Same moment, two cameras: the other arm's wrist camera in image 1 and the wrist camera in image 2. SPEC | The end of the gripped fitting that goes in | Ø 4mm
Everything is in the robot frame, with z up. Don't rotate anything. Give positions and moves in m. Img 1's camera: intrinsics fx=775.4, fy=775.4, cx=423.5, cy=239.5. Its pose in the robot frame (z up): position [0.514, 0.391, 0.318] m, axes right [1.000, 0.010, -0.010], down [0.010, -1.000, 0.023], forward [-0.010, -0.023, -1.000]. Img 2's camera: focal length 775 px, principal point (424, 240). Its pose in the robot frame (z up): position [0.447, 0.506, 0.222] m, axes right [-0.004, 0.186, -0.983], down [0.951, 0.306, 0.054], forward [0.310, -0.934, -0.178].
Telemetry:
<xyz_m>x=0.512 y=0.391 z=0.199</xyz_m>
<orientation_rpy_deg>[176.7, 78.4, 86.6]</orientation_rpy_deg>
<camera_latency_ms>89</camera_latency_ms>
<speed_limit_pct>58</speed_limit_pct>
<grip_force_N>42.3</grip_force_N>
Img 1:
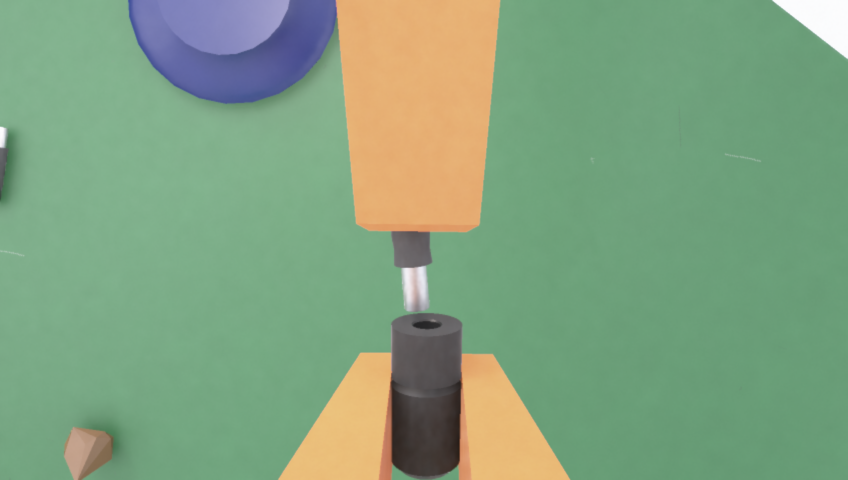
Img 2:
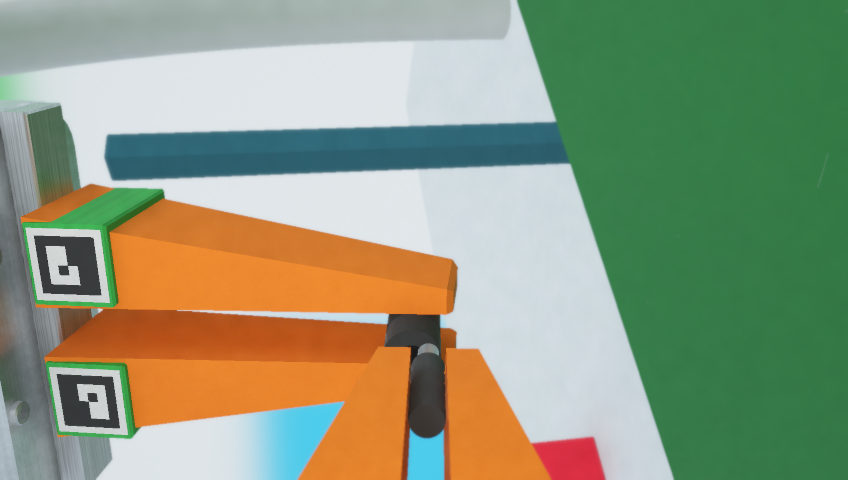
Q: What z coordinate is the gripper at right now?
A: 0.199
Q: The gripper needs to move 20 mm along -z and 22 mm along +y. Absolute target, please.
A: x=0.512 y=0.413 z=0.179
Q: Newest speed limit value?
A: 58%
